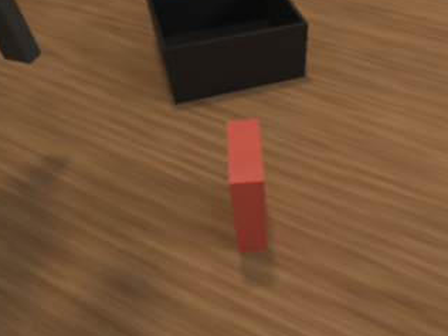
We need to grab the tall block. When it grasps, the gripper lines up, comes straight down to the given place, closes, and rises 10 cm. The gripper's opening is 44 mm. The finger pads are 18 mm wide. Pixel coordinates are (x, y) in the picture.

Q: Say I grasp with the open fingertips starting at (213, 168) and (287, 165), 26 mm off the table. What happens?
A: It's held firmly, and lifts cleanly.
